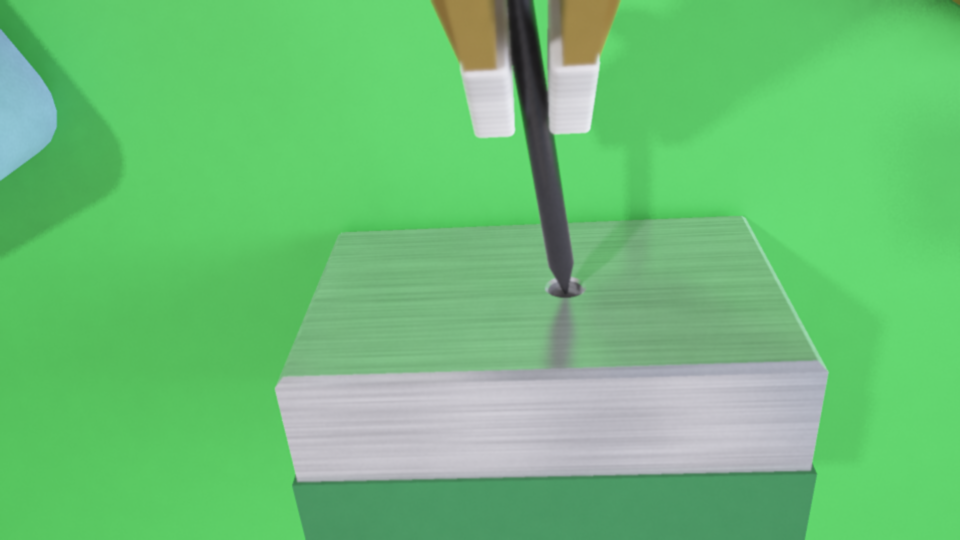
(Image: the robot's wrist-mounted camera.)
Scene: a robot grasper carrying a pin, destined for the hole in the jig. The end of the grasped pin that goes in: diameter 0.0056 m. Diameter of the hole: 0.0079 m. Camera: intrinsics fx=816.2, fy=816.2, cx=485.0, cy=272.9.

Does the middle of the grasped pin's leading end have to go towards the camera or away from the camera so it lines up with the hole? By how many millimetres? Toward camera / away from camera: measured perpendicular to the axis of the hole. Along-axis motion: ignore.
3 mm away
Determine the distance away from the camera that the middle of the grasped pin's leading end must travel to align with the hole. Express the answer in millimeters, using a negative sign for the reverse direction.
3
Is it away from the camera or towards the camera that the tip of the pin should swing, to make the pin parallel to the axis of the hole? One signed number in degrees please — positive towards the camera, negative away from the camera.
9
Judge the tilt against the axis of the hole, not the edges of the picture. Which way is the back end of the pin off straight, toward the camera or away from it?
Toward the camera, by 9°.
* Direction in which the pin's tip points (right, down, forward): [0.19, 0.77, 0.61]
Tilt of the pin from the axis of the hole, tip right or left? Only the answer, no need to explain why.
Right
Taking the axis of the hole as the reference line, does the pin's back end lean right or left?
Left
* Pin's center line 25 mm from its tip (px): [550, 199]
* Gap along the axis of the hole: 0 mm
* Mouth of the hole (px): [565, 287]
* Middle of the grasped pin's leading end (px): [565, 293]
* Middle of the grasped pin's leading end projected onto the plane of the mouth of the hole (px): [565, 293]
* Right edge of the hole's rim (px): [583, 286]
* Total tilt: 11 degrees
